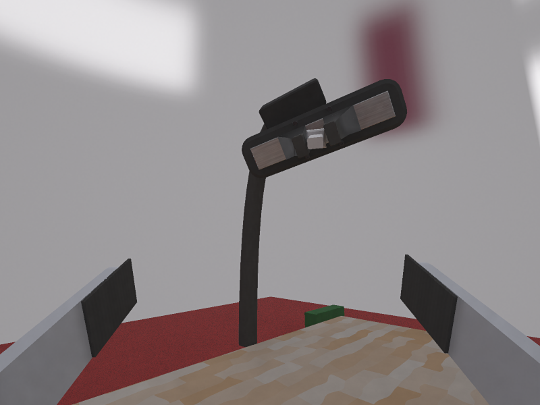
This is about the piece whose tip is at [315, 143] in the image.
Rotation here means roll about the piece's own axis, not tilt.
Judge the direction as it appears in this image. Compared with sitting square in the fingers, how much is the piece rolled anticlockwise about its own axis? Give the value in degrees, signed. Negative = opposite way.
-16

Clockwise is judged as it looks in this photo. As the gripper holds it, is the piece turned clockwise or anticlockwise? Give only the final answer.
clockwise
